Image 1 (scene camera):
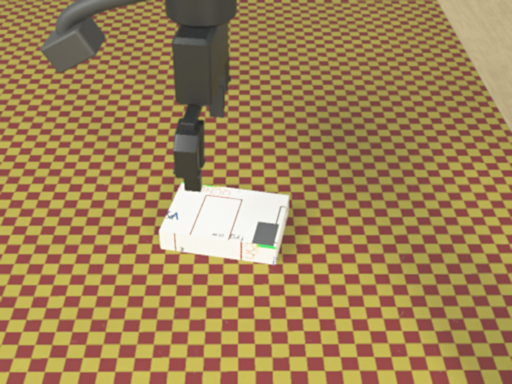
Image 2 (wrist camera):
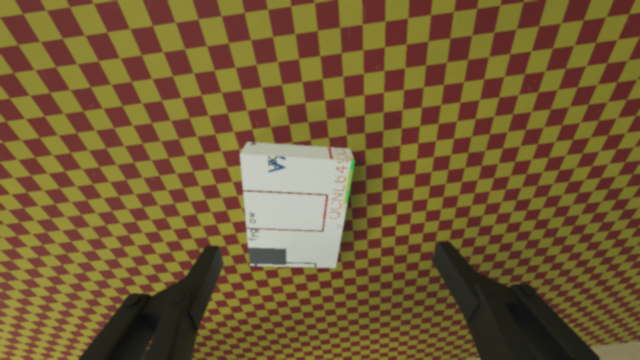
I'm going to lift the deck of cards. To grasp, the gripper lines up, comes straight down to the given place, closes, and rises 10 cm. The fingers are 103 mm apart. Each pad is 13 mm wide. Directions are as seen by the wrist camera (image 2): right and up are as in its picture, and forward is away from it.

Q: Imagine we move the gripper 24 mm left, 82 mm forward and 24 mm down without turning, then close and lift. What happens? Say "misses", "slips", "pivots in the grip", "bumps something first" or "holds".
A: holds

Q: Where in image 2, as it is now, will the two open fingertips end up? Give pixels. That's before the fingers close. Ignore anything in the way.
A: (234, 252) and (358, 250)

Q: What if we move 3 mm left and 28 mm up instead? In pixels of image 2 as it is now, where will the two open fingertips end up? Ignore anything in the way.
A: (214, 196) and (427, 194)

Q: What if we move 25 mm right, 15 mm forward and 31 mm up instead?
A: (279, 189) and (466, 188)

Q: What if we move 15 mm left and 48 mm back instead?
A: (89, 312) and (462, 302)

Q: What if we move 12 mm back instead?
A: (209, 265) and (448, 260)
